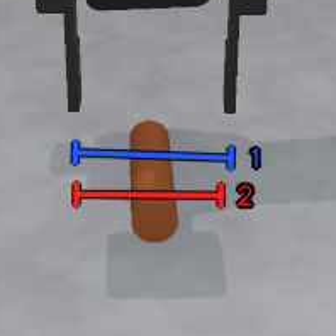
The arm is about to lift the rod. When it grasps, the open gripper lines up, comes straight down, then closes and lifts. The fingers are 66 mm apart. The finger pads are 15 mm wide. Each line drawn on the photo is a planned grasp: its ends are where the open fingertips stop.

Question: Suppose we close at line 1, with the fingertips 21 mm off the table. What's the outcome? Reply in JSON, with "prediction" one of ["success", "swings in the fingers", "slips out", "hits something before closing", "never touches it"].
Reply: {"prediction": "never touches it"}
